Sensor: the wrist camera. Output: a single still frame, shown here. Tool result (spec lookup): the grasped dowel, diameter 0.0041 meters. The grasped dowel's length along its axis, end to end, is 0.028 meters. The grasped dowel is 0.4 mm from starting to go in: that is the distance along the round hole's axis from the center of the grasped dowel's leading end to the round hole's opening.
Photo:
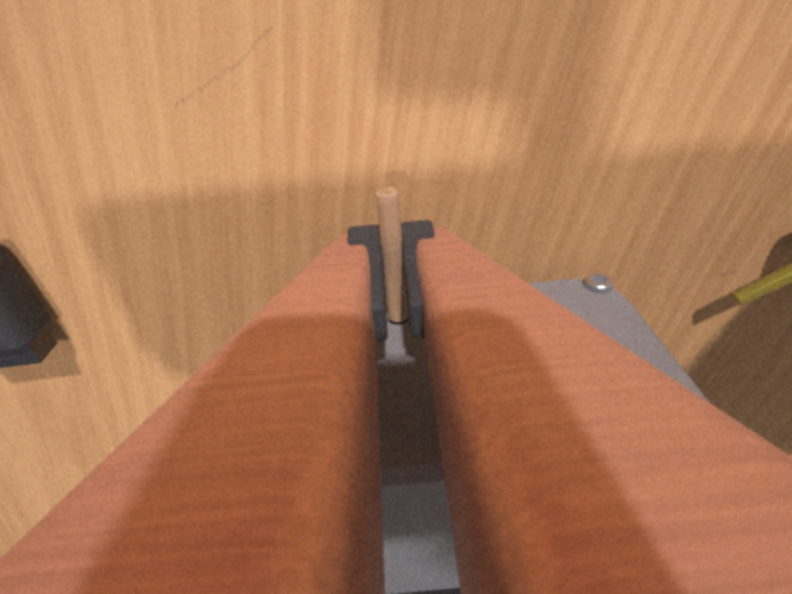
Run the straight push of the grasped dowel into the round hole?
Yes. It's lined up and straight, so push it straight in.

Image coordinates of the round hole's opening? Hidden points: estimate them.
(398, 318)

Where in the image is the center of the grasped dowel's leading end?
(398, 316)

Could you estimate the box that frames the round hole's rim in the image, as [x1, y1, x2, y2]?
[388, 311, 408, 324]

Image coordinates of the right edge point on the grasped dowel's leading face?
(407, 315)

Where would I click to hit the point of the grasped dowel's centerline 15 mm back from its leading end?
(392, 255)

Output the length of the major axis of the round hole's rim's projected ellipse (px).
20

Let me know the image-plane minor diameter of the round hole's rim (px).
12

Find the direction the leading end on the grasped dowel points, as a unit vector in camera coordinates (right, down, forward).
[0.07, 0.82, 0.57]

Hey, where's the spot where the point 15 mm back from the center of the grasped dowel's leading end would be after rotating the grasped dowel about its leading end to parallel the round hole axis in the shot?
(392, 255)

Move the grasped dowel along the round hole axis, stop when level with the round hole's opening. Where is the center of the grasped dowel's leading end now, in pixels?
(398, 318)
